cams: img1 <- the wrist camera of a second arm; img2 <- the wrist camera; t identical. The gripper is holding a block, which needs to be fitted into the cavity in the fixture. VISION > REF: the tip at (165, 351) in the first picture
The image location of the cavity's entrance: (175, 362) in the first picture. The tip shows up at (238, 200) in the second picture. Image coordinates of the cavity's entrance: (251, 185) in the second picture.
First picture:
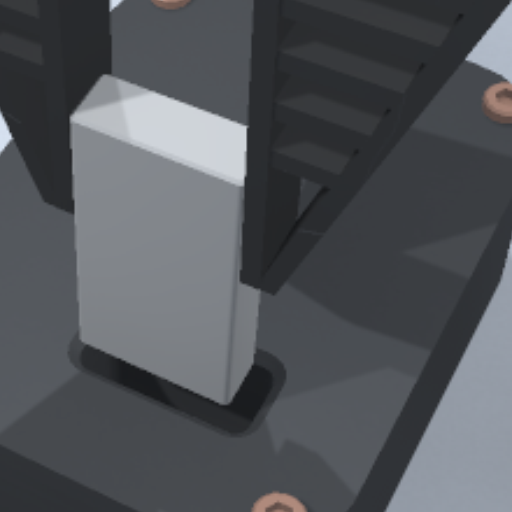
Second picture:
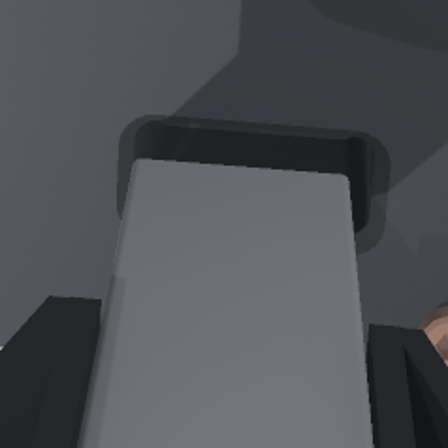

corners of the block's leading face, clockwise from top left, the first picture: (107, 297), (255, 361), (227, 408), (78, 341)
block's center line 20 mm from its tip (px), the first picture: (168, 234)
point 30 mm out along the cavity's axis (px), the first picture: (178, 179)
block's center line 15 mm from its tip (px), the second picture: (232, 317)
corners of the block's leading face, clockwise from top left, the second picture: (133, 155), (349, 172), (343, 245), (130, 228)
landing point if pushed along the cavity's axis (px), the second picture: (239, 188)
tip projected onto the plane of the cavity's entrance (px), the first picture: (165, 361)
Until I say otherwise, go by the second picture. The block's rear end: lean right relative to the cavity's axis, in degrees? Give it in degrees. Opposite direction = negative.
+1
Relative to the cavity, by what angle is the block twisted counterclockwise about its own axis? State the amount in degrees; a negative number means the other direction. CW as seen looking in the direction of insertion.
0
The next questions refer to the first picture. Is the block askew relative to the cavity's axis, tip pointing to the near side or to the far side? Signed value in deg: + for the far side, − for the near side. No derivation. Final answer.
0
